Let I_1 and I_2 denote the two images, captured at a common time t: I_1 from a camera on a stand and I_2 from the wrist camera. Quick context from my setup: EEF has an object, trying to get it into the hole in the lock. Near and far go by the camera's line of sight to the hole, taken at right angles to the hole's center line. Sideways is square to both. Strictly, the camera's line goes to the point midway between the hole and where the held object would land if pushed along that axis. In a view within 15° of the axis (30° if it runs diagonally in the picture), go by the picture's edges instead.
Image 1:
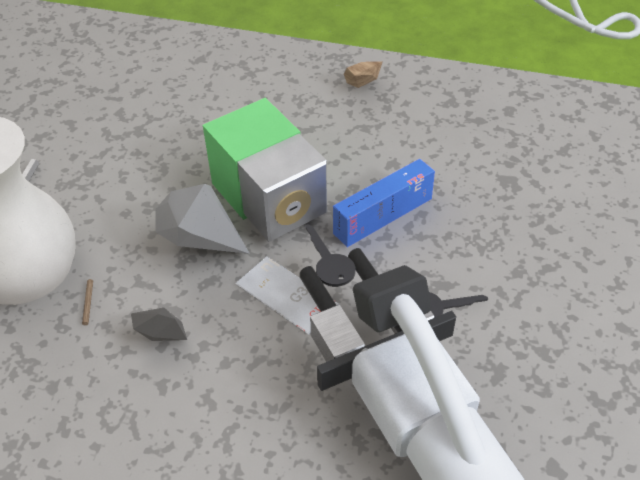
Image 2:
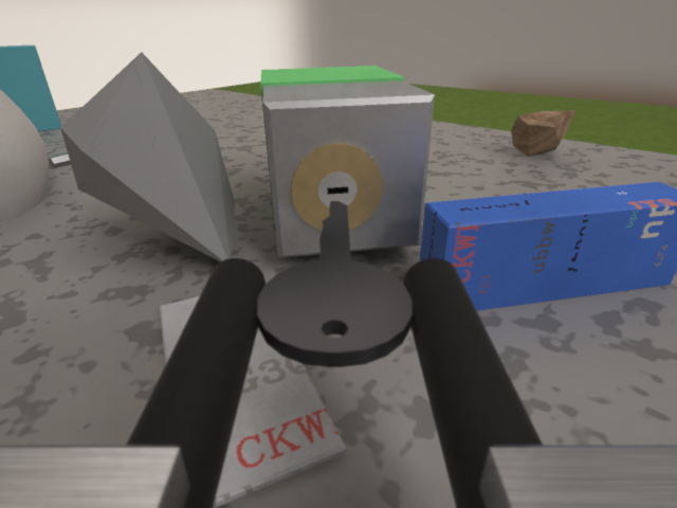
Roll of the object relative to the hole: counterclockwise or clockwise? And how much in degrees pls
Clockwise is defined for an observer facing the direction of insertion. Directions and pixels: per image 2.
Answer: 1.1 degrees clockwise

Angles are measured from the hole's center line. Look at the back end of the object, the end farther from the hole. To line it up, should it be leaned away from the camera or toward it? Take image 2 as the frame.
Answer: Away

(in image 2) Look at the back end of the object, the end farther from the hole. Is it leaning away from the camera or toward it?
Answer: Toward it

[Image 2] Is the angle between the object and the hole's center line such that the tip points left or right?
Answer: right

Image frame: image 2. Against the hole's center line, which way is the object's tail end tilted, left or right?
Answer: left

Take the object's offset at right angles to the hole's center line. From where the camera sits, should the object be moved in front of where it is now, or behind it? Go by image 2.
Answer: behind

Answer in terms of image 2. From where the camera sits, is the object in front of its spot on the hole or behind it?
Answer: in front

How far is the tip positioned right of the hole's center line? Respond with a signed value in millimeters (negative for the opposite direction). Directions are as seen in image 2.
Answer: -2

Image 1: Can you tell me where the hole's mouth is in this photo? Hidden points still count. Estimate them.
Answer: (293, 208)

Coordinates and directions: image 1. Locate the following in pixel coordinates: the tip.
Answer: (306, 225)

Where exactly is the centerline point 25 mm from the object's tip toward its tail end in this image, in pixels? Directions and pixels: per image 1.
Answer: (322, 250)

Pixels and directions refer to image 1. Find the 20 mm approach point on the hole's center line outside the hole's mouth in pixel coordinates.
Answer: (309, 225)

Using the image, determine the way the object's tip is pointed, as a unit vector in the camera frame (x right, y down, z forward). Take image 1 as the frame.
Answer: [-0.44, -0.66, 0.61]

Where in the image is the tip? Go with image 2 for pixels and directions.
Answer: (334, 204)

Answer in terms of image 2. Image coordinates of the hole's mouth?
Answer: (337, 190)

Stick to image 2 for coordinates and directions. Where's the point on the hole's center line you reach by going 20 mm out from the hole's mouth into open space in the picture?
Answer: (348, 216)

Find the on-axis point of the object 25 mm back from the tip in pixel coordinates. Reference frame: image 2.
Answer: (334, 250)

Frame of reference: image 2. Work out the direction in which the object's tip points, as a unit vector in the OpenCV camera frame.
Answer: [0.00, -0.48, 0.88]

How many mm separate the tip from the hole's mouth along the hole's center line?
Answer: 23 mm

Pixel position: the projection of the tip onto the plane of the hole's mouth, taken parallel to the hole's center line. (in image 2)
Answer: (323, 175)

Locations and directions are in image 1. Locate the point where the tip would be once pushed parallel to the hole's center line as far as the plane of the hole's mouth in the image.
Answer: (287, 205)
